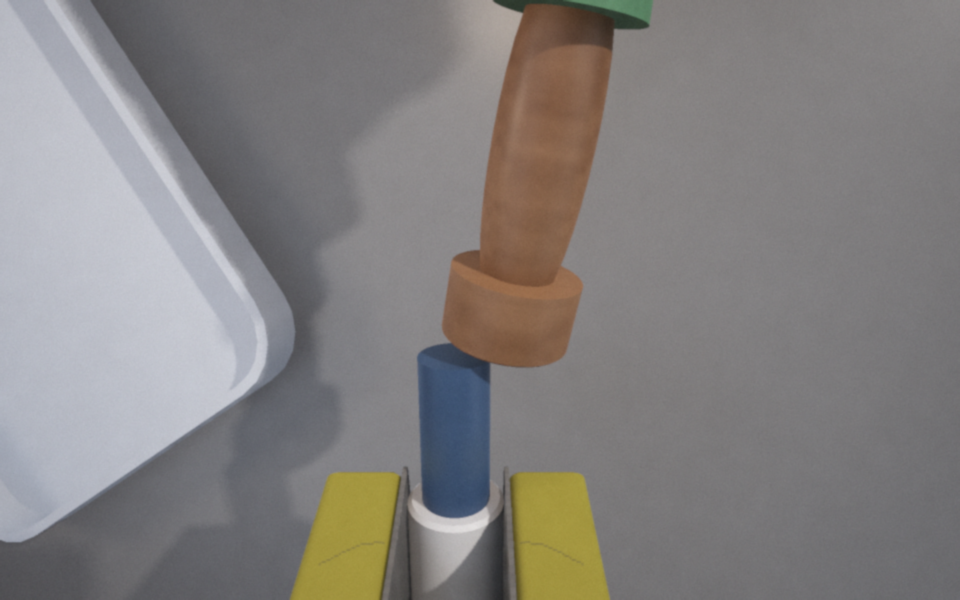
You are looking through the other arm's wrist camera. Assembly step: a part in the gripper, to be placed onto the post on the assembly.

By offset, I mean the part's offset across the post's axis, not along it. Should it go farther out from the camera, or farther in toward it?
Farther in toward the camera, 1.8 mm.

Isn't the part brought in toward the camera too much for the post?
No

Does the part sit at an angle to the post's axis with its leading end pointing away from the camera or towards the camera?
away

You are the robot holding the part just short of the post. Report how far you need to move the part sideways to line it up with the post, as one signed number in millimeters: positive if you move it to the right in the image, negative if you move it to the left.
-6.7 mm

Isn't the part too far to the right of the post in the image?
Yes

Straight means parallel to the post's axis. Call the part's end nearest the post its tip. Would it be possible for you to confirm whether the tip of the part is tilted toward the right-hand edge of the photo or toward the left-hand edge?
It is tilted toward the left-hand edge.

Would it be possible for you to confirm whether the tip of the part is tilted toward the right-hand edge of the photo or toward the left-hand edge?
It is tilted toward the left-hand edge.

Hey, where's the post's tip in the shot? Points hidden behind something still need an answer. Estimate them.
(454, 355)

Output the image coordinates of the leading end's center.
(504, 335)

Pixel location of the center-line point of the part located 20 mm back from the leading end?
(534, 189)

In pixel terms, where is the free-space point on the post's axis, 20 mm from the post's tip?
(451, 203)

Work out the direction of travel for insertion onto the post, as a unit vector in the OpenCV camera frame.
[0.00, 0.96, 0.27]

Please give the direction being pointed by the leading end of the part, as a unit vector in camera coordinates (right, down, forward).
[-0.16, 0.91, 0.38]

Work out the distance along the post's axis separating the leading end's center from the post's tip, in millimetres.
2.2

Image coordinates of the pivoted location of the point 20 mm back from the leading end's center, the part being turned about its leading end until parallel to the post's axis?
(506, 184)

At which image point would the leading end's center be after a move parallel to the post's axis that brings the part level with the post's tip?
(504, 350)
